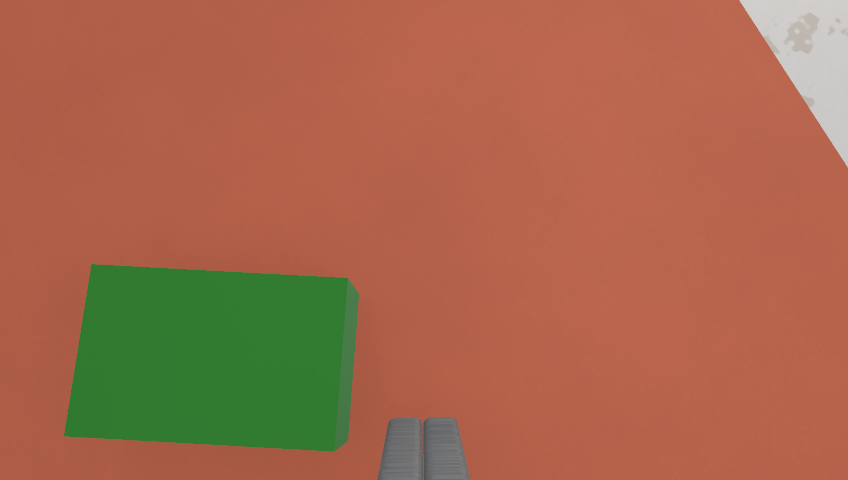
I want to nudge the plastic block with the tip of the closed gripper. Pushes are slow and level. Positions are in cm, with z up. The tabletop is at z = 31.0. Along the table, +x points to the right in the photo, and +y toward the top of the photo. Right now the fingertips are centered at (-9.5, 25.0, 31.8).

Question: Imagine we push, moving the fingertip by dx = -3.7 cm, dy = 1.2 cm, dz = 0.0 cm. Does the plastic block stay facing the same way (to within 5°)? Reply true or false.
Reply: false

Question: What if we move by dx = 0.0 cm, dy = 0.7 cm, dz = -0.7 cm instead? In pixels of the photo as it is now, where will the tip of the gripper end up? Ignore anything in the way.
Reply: (423, 422)
